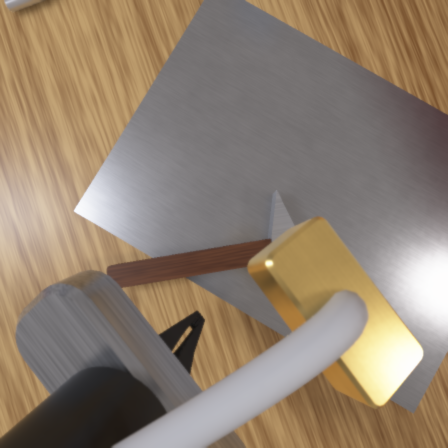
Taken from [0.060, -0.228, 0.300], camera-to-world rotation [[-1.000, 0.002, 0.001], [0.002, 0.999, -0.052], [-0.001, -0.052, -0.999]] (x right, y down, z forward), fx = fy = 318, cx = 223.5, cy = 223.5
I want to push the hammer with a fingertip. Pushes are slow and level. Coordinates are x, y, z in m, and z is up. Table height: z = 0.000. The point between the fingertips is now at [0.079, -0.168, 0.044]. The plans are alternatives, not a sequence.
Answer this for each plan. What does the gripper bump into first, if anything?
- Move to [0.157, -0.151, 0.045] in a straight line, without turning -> Nothing
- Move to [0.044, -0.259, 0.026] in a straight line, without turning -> Nothing
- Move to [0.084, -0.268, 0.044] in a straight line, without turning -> Nothing
